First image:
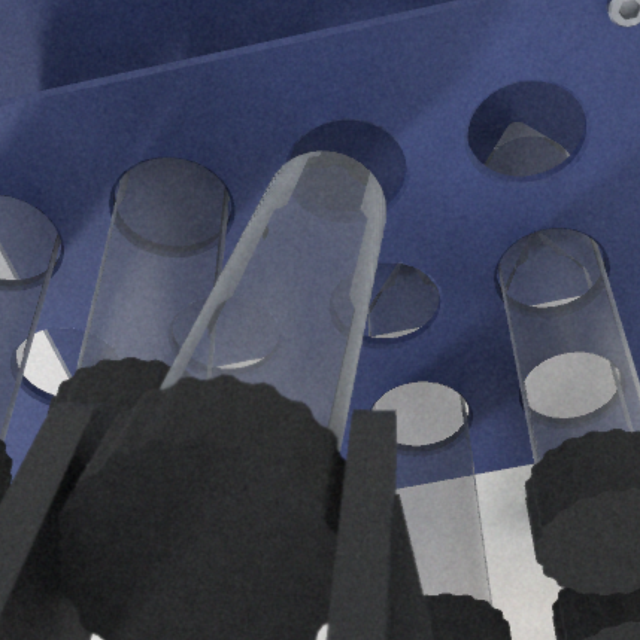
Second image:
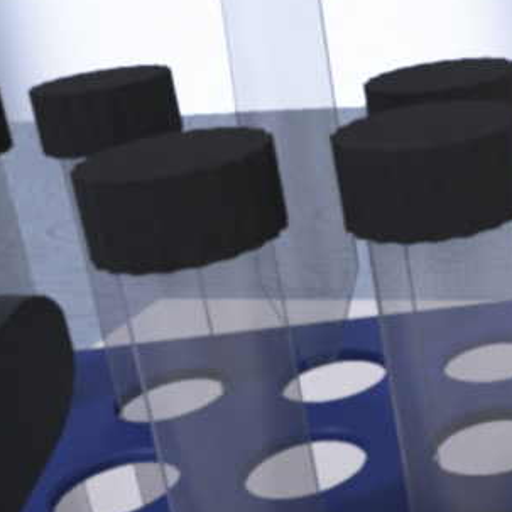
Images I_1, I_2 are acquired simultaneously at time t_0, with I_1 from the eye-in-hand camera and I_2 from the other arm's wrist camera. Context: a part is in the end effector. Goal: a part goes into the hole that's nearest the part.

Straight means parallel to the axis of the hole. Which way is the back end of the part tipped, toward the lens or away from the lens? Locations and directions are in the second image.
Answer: Away from the lens
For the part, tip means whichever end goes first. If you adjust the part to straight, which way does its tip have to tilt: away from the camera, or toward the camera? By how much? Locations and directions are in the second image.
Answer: Away from the camera, 19 degrees
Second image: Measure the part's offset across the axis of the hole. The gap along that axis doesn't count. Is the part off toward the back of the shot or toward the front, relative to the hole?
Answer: Toward the back
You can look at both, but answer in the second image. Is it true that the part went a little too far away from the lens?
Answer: Yes
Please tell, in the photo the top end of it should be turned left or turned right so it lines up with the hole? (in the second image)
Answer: left
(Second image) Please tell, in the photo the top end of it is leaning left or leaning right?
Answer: right
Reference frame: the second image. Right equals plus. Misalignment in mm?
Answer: -1.7 mm
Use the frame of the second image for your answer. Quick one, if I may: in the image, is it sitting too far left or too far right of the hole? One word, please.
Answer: left
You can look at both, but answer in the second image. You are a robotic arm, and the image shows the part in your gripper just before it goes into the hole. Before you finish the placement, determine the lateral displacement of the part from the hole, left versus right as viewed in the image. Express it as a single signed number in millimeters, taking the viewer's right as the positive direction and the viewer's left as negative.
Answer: -1.7 mm
